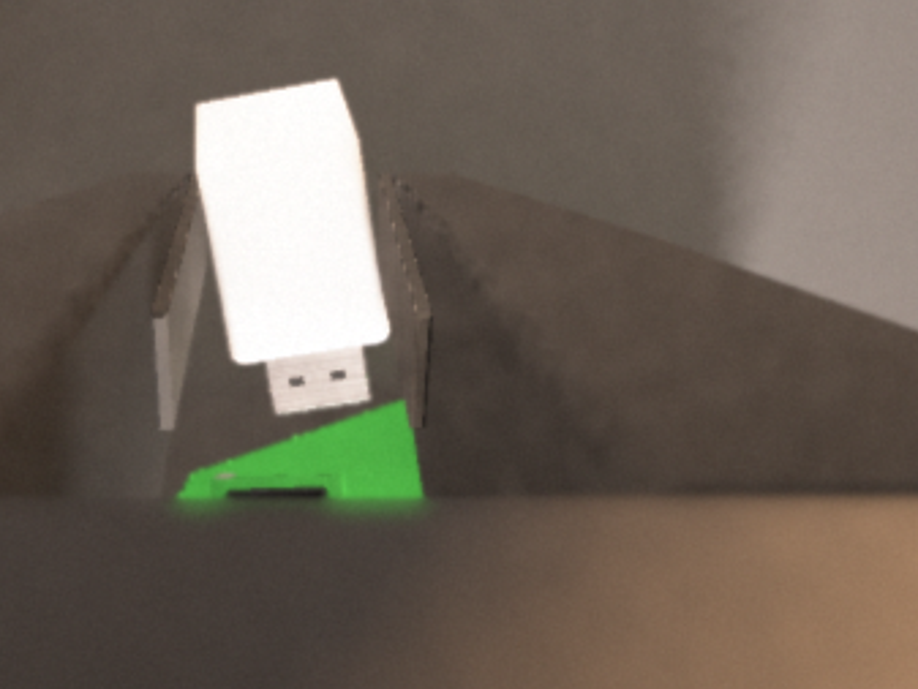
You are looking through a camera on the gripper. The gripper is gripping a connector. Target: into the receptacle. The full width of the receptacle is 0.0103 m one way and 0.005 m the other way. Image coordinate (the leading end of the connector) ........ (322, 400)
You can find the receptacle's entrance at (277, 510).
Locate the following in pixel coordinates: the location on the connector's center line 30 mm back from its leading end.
(273, 124)

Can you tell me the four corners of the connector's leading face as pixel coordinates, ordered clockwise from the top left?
(278, 400), (367, 386), (369, 400), (275, 414)

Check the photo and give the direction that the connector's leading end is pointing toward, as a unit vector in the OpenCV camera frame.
[0.17, 0.97, 0.16]

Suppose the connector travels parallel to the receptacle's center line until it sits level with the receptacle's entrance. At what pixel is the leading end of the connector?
(320, 469)

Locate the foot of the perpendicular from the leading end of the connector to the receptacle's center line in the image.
(276, 441)

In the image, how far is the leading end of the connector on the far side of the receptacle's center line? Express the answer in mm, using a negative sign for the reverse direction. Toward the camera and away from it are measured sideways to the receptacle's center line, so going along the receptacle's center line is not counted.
6

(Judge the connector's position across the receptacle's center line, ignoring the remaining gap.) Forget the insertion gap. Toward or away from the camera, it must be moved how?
Toward the camera

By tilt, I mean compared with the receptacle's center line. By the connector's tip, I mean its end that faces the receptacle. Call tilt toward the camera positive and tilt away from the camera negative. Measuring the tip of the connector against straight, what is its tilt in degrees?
+28°

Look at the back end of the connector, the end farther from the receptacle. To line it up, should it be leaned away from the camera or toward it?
Toward it

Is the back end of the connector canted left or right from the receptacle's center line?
left

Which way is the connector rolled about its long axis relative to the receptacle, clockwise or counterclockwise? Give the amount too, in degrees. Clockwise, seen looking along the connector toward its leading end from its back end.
clockwise, 2°

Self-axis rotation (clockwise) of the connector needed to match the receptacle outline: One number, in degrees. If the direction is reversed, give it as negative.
-2

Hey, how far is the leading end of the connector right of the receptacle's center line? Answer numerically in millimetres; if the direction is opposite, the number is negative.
5
